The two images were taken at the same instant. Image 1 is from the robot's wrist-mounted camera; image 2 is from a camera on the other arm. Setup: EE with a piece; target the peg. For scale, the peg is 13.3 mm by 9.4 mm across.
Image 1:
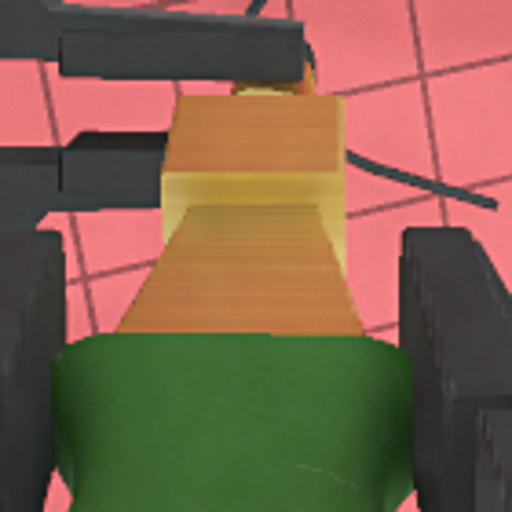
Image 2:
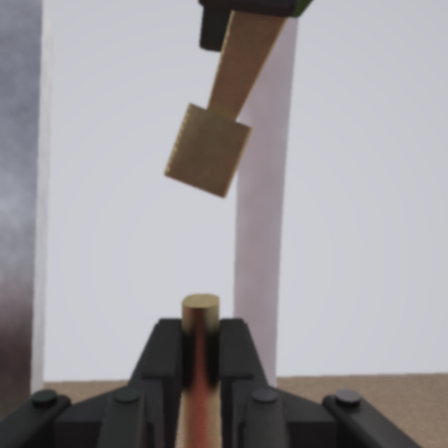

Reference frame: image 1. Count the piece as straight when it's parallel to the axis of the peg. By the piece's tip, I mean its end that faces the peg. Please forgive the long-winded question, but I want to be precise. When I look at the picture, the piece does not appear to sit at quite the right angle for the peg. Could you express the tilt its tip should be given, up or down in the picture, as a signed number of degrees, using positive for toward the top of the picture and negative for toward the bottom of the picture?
-21°
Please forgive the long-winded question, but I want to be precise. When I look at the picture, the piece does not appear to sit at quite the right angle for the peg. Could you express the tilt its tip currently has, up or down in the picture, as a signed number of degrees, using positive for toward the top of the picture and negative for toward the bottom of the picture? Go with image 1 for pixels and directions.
+21°
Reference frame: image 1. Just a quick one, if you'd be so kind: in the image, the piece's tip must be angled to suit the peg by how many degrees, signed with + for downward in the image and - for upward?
+21°
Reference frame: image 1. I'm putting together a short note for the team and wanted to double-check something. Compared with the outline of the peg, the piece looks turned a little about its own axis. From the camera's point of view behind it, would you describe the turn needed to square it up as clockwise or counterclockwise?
Clockwise
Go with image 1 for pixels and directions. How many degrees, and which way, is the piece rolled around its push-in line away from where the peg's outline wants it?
10° counterclockwise.
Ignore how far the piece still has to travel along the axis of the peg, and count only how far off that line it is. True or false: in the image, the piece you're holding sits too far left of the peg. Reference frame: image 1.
True
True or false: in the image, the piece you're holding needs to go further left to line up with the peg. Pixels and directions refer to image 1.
False
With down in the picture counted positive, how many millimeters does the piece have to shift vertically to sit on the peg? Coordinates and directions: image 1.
1.5 mm
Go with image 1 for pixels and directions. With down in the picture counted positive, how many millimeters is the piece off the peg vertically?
-1.5 mm
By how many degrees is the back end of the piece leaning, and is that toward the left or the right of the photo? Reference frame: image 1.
2°, toward the left.
